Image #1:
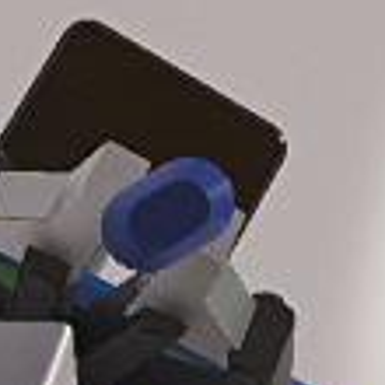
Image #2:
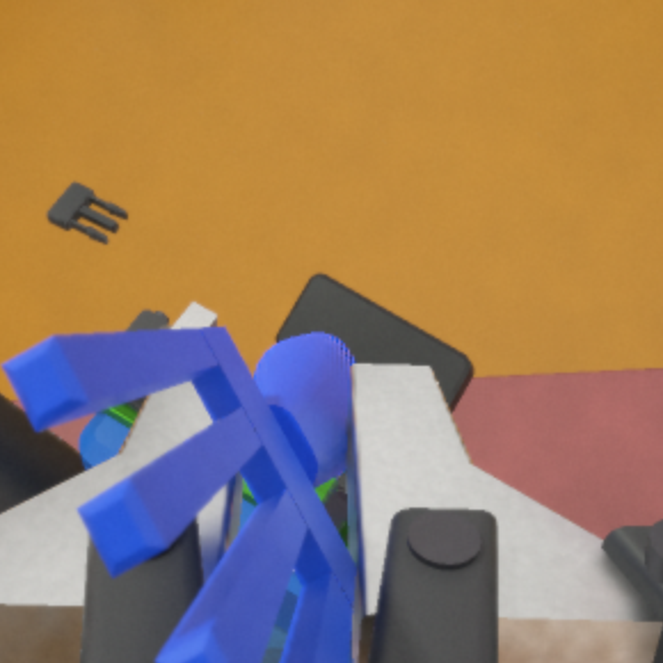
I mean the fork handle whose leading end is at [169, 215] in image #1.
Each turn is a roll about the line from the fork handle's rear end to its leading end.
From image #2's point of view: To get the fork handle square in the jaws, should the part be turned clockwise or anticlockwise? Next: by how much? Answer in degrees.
31° clockwise

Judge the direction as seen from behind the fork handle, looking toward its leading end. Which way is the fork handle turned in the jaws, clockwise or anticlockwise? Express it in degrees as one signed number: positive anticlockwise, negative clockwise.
31

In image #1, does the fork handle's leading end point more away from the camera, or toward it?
Toward
